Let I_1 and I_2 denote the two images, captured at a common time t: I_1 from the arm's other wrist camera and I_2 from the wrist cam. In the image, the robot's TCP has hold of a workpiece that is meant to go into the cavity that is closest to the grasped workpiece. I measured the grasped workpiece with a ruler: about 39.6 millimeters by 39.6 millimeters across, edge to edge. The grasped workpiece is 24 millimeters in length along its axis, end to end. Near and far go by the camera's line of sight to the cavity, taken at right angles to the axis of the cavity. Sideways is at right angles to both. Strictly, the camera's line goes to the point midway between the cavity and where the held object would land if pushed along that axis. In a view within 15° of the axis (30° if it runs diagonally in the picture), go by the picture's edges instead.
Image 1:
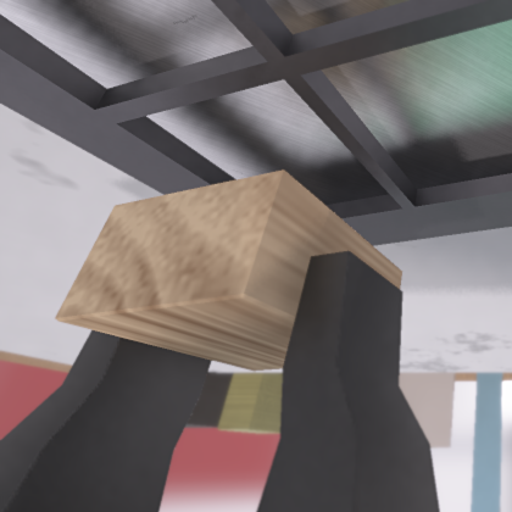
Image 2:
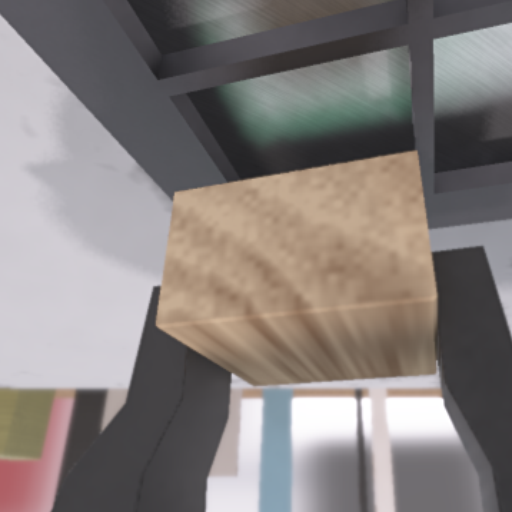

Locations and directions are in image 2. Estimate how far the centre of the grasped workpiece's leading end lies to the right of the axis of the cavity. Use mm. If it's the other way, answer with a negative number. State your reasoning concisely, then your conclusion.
Leading end at (317, 234), cavity at (312, 153)
Gap along the axis ≈ 15.9 mm
Pushed straight in, it lands at (316, 169)
Its miss has a component of 4.7 px to the right
Scale that way ≈ 4.89 px/mm
Offset = 4.7 / 4.89 = 1.0 mm
Final answer: +1.0
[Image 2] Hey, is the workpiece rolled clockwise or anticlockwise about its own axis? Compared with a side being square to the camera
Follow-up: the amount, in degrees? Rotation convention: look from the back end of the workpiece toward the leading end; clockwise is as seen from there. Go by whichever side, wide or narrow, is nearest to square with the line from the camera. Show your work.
Across its leading end, its midline runs from (225, 247) to (418, 220)
Square to the camera, that would run from (219, 236) to (416, 233)
So it's rolled about 13° anticlockwise
Final answer: anticlockwise, 13°
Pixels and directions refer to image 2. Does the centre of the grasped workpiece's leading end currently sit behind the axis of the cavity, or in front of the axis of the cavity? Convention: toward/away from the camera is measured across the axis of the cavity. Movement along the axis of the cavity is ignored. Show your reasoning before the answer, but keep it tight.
Image 2: leading end at (317, 234), cavity at (312, 153)
Image 1: leading end at (280, 241), cavity at (280, 172)
Let g be the gap along the axis, d the offset away from image 2's camera, and s the offset to the right in image 2
s ≈ 1.0 mm
In image 2 it looks 15.2 mm out along the axis: 0.77 g + 0.64 d = 15.2
In image 1 it looks 3.7 mm across the axis (right is positive): 0.63 d + 0.78 s = 3.7
Solving: g = 15.9 mm, d = 4.6 mm
Final answer: behind
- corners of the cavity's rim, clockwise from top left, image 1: (116, 123), (284, 79), (403, 208), (278, 228)
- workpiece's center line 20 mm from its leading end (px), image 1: (255, 324)
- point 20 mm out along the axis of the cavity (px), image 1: (258, 247)
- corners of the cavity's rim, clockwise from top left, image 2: (168, 96), (409, 44), (418, 196), (253, 219)
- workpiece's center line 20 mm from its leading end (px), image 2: (319, 331)
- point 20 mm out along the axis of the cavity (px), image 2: (312, 241)
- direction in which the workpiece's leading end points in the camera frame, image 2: [-0.01, -0.91, 0.42]
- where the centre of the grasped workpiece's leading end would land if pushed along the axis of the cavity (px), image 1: (296, 185)
